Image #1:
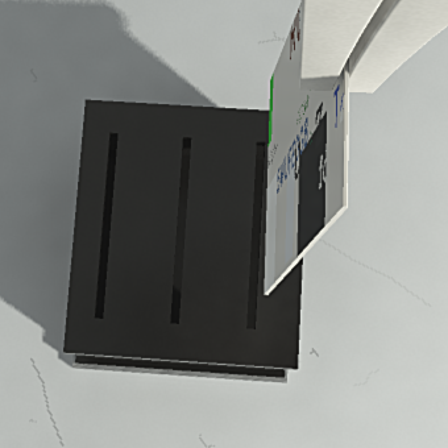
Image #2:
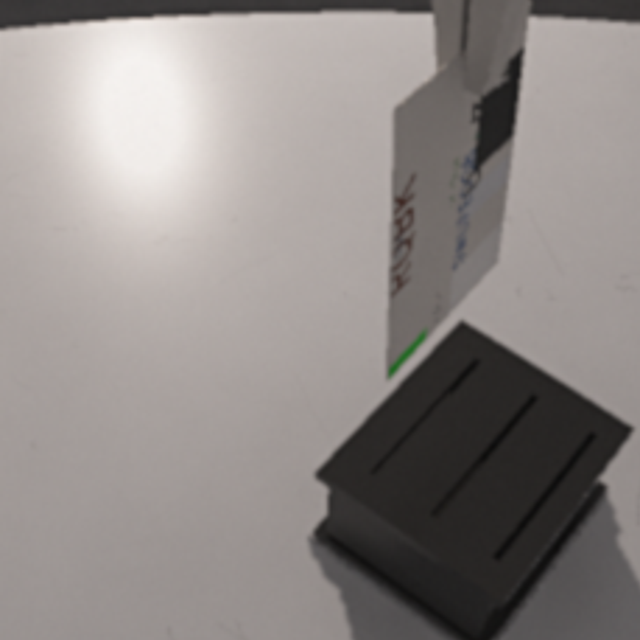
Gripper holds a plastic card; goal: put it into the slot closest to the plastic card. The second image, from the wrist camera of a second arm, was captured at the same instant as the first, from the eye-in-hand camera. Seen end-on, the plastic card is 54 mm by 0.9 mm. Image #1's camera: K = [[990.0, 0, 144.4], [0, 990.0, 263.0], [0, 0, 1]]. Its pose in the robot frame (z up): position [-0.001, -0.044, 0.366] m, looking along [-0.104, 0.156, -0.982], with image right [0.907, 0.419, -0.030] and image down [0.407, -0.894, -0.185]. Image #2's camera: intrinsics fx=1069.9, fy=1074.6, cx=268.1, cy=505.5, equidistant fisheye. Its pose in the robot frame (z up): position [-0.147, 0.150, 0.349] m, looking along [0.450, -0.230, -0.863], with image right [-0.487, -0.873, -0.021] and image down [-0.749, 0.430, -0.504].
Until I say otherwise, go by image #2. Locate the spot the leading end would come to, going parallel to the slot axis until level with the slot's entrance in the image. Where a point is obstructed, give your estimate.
(427, 419)

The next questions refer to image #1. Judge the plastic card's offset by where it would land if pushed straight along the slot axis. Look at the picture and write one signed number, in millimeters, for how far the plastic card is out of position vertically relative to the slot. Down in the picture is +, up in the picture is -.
-1.6 mm

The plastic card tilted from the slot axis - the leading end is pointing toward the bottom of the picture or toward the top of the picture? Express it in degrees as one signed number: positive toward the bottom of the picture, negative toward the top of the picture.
0

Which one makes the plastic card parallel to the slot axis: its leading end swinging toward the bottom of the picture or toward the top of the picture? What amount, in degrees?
0°

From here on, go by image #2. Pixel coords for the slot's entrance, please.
(428, 414)

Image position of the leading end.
(444, 318)

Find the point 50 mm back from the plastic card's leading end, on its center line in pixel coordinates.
(457, 175)

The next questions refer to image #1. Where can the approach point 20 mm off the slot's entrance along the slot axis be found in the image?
(262, 217)

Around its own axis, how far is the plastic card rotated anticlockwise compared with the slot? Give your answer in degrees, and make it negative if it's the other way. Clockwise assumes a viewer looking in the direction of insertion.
+1

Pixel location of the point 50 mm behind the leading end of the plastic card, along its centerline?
(306, 117)

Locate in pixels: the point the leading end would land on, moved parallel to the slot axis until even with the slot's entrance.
(253, 228)

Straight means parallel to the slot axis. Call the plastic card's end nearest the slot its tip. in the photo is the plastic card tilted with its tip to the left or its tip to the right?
left

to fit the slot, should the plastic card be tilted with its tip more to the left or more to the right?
right

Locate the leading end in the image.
(268, 185)

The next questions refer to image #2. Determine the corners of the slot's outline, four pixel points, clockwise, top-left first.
(475, 357), (481, 361), (376, 477), (369, 472)

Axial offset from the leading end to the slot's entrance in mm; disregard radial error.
47.2 mm

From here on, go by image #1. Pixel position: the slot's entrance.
(256, 233)

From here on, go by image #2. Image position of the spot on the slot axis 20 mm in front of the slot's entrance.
(435, 374)

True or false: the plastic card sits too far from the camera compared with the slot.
False

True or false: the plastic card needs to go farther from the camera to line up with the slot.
True
